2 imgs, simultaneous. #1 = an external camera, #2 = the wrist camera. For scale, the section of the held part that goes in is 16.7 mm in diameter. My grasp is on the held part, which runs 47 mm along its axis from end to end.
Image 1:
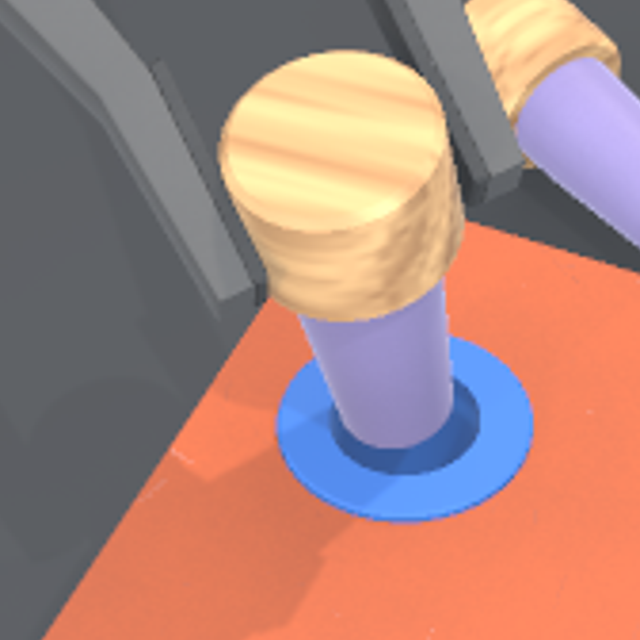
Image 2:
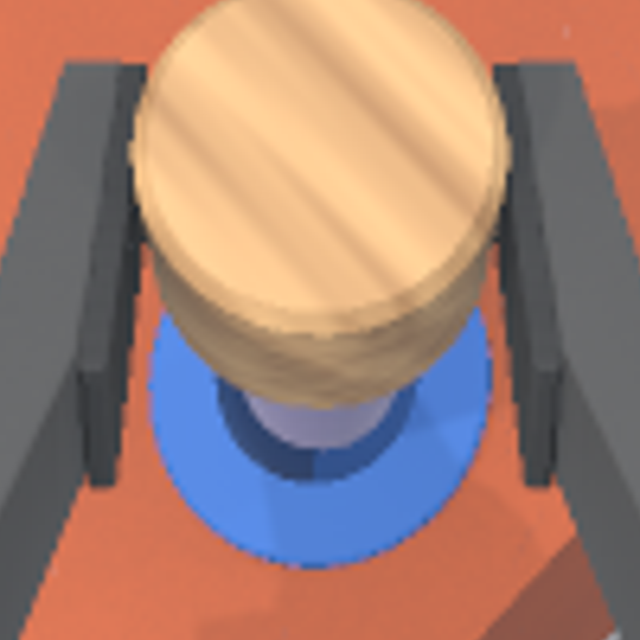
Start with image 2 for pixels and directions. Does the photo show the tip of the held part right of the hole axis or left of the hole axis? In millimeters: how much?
Right, 0.9 mm
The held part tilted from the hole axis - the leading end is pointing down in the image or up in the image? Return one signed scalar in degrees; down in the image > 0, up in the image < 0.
4
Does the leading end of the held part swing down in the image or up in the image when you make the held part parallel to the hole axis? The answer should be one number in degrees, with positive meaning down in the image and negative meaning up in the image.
-4
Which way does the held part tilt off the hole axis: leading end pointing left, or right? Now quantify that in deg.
Left, 10 degrees
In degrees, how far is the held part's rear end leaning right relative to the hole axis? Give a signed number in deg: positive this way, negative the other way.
10
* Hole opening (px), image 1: (404, 419)
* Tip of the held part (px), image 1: (396, 401)
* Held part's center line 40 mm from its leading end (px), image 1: (340, 176)
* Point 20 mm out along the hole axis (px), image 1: (403, 292)
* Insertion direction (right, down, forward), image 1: [0.01, 0.63, 0.78]
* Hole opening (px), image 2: (316, 370)
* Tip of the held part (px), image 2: (320, 365)
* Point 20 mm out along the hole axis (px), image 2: (267, 311)
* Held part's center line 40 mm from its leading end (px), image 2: (320, 177)
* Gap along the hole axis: 3.1 mm
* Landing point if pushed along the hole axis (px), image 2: (326, 373)
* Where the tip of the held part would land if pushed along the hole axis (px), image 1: (396, 419)
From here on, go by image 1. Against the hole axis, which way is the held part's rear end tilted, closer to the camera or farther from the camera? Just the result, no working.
Closer
